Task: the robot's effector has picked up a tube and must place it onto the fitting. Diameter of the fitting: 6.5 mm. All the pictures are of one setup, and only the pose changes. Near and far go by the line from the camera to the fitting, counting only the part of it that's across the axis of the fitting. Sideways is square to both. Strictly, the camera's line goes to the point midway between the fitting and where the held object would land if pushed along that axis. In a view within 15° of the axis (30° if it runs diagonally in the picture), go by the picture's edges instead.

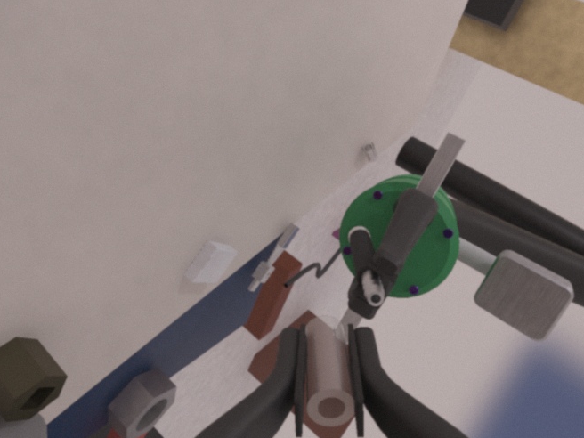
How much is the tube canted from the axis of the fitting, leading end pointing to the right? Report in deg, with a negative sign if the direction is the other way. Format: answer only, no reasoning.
-2
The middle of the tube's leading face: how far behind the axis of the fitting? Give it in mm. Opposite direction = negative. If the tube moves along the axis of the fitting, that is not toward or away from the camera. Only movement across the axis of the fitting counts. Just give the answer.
8.2
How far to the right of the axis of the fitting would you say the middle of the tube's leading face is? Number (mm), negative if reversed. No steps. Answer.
-17.4
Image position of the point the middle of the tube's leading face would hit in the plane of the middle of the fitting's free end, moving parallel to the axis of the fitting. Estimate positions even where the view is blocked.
(324, 327)
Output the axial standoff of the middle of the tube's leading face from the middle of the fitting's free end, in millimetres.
1.9

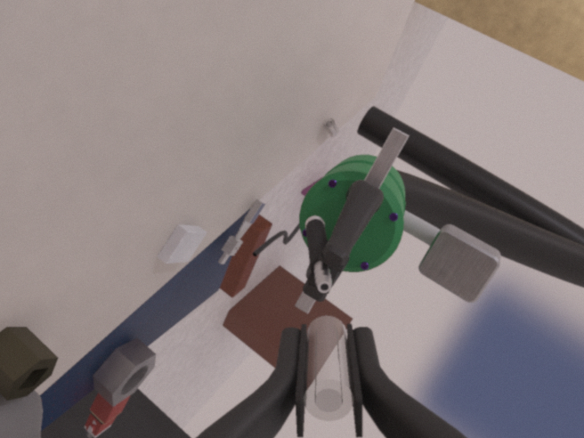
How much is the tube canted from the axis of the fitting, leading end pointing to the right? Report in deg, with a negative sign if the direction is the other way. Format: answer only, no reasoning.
4
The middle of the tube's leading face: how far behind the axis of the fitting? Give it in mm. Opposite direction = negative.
-0.5
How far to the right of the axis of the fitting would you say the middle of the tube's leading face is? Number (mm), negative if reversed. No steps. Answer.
-1.4
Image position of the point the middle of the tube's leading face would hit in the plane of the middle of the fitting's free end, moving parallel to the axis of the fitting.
(320, 286)
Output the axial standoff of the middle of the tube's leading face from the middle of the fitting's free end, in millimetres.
26.0

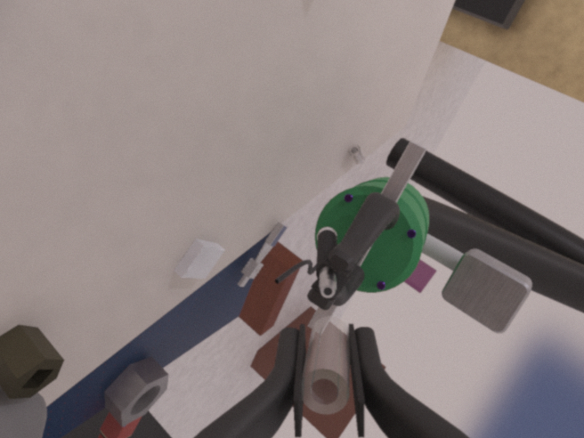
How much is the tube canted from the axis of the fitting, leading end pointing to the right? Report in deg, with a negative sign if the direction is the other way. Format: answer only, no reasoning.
4
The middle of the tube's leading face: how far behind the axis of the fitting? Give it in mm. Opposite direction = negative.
4.6
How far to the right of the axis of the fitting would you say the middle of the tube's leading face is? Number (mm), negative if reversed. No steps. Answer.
0.7
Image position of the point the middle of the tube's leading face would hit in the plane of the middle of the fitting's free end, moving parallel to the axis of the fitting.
(330, 303)
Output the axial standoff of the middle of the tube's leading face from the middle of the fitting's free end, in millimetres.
19.3

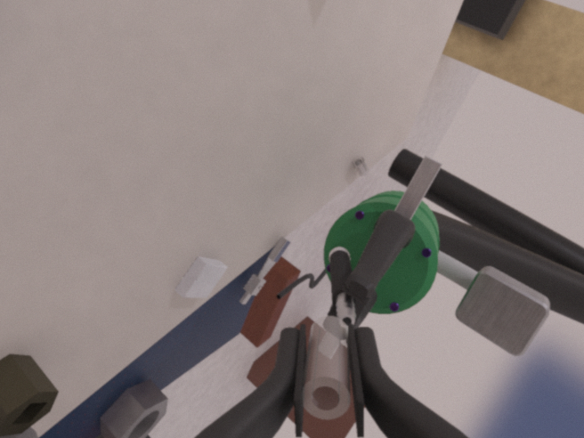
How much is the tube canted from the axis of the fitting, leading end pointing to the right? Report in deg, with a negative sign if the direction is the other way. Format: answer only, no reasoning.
3
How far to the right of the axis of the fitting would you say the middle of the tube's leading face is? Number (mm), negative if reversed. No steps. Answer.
-5.9
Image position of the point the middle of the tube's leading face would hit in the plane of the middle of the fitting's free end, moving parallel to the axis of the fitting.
(329, 321)
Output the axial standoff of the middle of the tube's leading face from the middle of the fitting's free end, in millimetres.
7.0

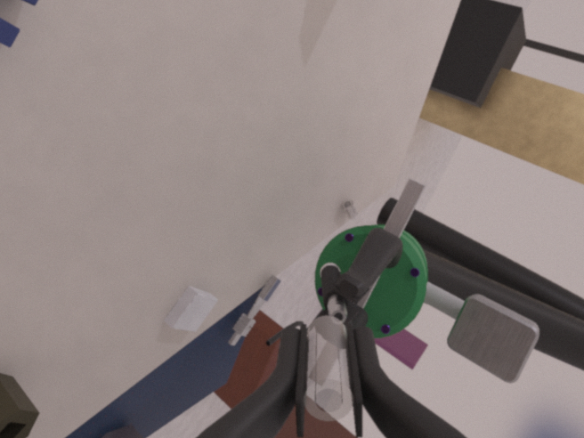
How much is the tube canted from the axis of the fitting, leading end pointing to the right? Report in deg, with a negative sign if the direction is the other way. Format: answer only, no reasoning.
3
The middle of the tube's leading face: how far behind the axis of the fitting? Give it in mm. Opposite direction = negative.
0.5
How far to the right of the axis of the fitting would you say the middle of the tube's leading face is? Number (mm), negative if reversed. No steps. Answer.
-4.5
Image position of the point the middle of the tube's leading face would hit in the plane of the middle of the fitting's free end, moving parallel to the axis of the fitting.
(325, 320)
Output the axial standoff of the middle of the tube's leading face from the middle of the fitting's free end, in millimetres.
10.0

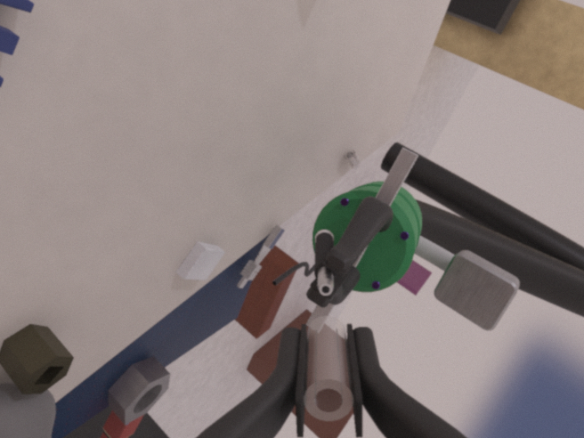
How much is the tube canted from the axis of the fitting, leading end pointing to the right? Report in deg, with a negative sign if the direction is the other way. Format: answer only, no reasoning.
0
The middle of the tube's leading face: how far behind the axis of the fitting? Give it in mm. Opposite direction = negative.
0.0
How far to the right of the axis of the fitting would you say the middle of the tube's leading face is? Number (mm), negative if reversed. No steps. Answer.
0.0
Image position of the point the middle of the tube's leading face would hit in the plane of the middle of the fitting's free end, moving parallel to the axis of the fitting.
(325, 289)
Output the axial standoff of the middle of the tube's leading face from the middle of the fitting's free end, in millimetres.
28.9

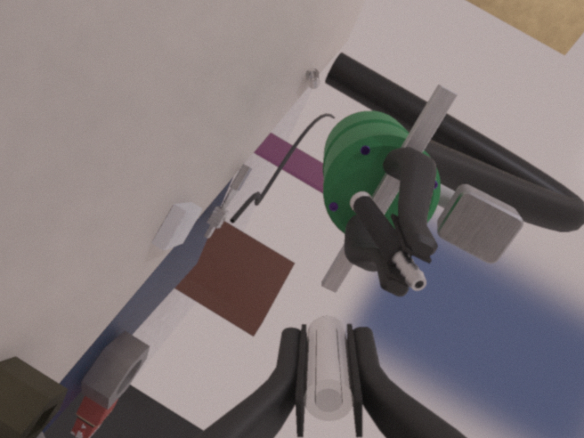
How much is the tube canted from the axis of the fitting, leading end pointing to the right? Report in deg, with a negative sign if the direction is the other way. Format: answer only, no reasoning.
7
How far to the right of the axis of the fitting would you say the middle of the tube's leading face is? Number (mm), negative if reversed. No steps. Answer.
-33.3
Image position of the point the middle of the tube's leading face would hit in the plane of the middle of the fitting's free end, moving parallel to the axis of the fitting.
(325, 327)
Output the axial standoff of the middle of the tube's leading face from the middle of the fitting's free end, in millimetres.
2.1

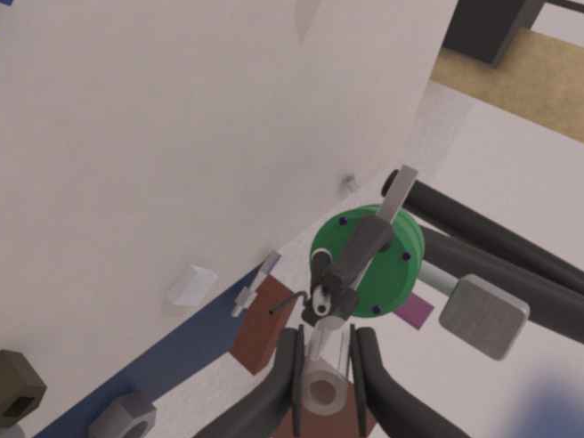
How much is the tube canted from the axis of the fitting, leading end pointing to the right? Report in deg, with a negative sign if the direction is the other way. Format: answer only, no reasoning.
7
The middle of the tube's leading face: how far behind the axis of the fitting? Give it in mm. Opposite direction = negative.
1.3
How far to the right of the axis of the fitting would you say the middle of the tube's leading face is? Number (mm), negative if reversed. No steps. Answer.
3.5
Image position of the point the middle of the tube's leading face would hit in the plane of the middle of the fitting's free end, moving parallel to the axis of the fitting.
(331, 312)
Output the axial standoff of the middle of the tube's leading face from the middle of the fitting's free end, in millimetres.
15.1
